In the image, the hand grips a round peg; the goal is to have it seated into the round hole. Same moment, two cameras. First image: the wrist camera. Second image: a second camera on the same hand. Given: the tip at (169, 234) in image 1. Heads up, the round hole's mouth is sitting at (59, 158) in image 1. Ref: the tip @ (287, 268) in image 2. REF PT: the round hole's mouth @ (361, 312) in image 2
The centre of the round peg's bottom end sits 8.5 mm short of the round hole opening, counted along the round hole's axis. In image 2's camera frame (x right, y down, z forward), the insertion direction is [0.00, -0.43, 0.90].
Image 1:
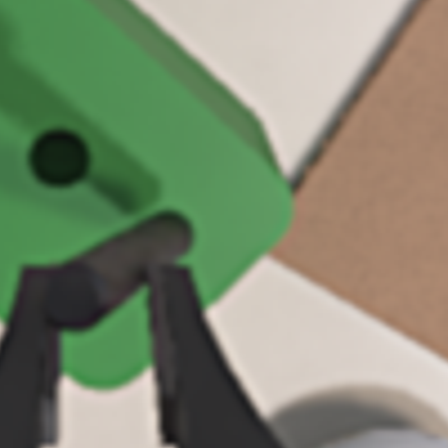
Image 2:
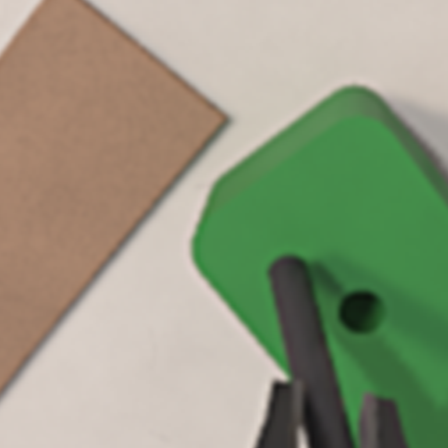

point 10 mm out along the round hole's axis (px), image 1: (57, 178)
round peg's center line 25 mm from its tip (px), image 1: (140, 254)
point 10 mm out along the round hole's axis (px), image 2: (362, 330)
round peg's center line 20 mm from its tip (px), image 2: (302, 329)
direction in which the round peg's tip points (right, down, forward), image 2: [-0.17, -0.66, 0.73]
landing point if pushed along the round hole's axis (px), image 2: (288, 255)
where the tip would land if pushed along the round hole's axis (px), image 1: (166, 216)
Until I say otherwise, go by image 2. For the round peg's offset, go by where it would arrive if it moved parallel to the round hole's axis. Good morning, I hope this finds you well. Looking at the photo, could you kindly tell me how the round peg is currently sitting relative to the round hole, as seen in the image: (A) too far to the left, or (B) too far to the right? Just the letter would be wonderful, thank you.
A
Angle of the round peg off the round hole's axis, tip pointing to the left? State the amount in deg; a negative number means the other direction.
9.9
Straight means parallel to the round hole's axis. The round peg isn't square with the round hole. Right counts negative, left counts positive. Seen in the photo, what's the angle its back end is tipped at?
-9.9°
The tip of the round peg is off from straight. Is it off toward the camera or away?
toward
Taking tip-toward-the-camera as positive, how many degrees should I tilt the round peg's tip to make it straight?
-16.2 degrees
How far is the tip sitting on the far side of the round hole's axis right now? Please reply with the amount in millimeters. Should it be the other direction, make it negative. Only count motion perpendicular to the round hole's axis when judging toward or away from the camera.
-12.4
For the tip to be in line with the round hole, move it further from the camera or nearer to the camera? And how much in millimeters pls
12.4 mm further
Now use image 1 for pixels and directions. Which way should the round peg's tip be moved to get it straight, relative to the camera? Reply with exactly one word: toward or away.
toward
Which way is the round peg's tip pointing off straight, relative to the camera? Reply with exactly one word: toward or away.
away
